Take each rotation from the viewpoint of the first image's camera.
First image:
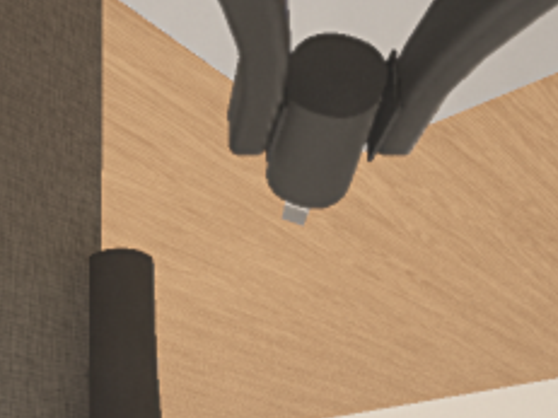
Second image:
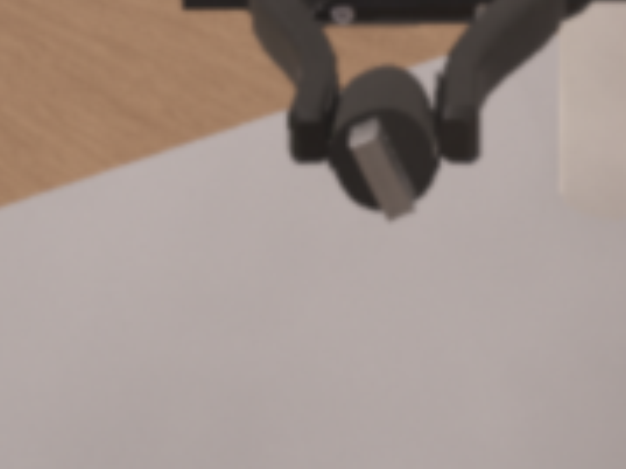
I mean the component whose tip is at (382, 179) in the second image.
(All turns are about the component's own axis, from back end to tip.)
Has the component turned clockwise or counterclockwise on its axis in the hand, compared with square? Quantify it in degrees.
23° clockwise
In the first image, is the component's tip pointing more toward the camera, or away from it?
Away
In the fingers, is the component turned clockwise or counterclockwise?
Clockwise
